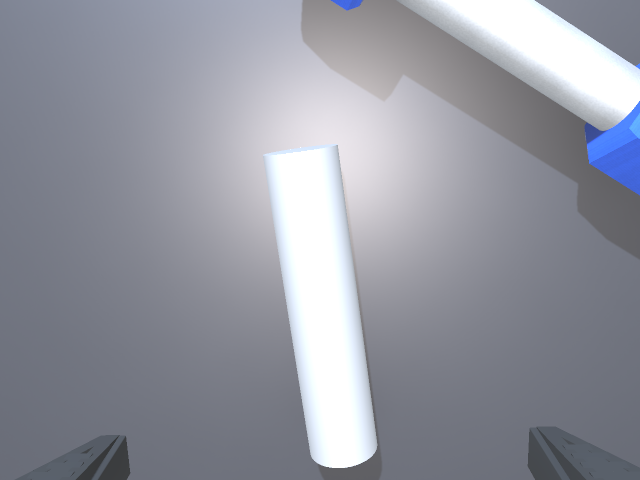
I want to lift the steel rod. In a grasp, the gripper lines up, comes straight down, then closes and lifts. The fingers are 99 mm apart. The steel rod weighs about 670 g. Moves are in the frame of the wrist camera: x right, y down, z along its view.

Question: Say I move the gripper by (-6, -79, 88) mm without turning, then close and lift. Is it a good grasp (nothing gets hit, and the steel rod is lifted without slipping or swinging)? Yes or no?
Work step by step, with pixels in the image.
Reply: Open fingertips: (185, 177) and (433, 169)
Their height above the table: 10 mm
Way in: clear.
The fingers overlap it by 20 mm from their tips.
Width at the pads: 29 mm
Once gripped, the pads press on it about 5° from head-on.
Weight: about 670 g
Center of mass: (323, 307), 54 mm horizontally from the middle of where it's gripped
That's more twist than the pads can resist.
Answer: No
